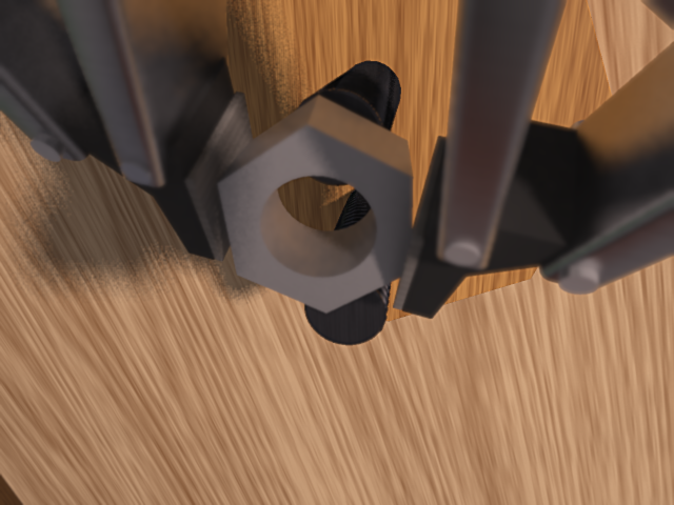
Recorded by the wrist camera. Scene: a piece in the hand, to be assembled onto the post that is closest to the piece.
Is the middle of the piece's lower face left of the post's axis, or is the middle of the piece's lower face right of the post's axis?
left
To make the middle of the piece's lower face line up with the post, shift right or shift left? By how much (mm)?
1 mm right
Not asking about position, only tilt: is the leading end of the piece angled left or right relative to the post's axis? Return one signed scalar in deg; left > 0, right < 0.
5
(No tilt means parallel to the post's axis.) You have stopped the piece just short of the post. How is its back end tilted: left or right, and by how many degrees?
Right, 5°
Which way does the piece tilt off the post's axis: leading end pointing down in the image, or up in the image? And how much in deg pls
7° up
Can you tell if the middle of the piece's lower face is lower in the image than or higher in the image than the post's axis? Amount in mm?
9 mm lower
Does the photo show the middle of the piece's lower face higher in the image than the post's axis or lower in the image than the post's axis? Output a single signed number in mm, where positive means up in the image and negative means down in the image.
-9
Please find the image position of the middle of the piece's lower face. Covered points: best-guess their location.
(326, 187)
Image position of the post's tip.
(335, 140)
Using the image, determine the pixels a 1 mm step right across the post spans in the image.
5.0
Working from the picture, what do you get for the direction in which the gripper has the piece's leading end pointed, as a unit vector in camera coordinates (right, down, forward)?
[0.08, -0.53, 0.84]
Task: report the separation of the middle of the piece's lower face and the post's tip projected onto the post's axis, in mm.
3
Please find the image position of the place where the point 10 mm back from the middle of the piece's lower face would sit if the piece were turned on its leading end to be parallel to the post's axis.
(316, 204)
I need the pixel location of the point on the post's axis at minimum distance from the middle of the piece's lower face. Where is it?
(332, 143)
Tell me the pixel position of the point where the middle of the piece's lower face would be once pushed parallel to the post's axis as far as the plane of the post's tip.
(328, 183)
